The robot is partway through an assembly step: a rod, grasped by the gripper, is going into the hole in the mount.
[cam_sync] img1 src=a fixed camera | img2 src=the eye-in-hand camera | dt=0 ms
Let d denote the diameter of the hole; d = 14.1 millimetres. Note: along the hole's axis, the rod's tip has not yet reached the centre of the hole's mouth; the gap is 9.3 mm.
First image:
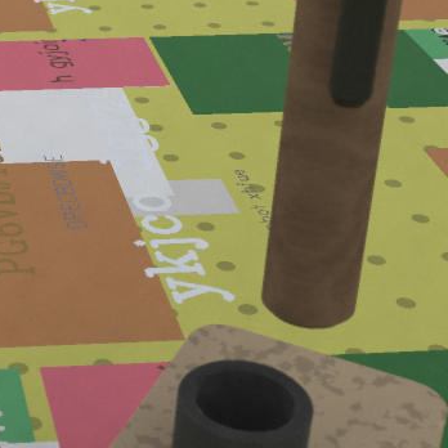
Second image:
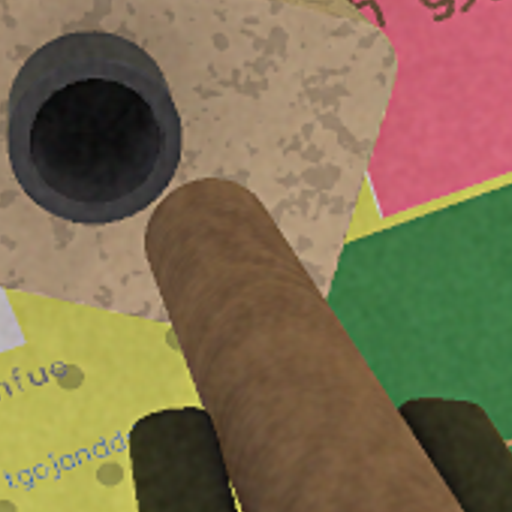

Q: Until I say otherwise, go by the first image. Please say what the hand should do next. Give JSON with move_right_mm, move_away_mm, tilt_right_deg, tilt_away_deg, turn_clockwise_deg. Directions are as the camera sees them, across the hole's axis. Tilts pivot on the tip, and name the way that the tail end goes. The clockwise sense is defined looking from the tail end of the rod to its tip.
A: {"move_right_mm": -6.6, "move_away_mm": -11.0, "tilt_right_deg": 1, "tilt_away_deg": -3, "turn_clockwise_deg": 0}
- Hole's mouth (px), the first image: [245, 397]
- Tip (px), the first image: [306, 309]
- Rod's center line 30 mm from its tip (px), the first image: [332, 118]
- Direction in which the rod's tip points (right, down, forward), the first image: [0.00, 0.91, 0.41]
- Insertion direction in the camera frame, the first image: [0.00, 0.89, 0.46]
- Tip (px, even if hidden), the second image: [206, 234]
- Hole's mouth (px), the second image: [95, 143]
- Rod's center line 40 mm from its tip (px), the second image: [306, 433]
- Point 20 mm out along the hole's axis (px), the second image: [107, 211]
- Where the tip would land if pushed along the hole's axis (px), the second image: [194, 202]
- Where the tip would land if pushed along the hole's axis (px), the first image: [298, 362]
